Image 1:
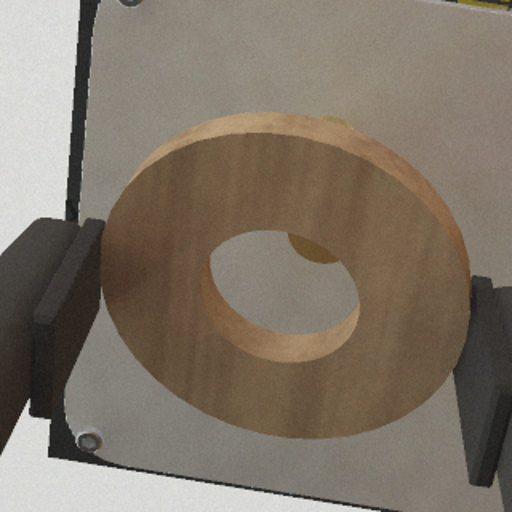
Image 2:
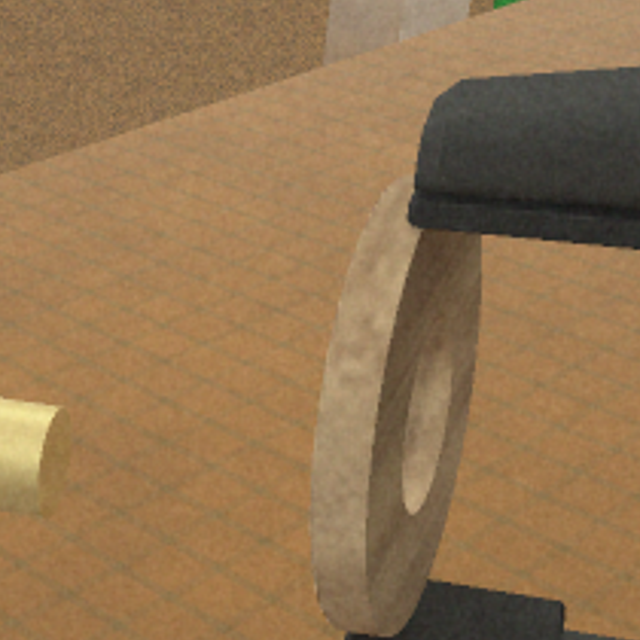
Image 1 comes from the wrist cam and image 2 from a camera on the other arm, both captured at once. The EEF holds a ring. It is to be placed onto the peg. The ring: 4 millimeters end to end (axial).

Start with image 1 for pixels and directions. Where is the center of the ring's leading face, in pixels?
(286, 272)

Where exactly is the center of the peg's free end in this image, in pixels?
(324, 231)

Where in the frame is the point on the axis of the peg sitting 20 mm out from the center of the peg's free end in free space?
(321, 313)

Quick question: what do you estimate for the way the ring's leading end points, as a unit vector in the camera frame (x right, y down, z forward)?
[0.20, -0.46, 0.86]

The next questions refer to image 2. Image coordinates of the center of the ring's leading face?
(376, 412)

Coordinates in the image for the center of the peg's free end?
(55, 463)

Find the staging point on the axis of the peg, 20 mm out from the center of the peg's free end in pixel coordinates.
(277, 499)

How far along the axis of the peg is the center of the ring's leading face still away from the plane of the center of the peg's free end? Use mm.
26.4 mm

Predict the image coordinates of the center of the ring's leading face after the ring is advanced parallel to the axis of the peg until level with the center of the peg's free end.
(83, 370)

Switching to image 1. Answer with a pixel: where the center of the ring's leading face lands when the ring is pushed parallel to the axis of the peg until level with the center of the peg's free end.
(297, 168)

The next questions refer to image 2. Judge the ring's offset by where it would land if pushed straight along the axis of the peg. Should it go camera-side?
Yes.

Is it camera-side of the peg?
No.

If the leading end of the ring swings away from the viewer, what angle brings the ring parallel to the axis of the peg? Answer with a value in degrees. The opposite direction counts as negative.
-10

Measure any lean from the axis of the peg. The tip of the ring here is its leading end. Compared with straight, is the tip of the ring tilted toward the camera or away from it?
The tip is tilted 10° away from the camera.

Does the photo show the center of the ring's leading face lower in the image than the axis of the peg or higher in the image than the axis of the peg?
Higher

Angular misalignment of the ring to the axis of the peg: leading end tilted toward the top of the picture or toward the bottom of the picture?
Down

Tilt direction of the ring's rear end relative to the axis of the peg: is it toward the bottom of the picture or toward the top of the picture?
Up

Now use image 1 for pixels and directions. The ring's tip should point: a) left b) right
a

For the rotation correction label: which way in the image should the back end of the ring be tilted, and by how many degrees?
Right, 7°

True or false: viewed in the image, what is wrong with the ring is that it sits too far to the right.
False

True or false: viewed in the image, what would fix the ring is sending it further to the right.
True
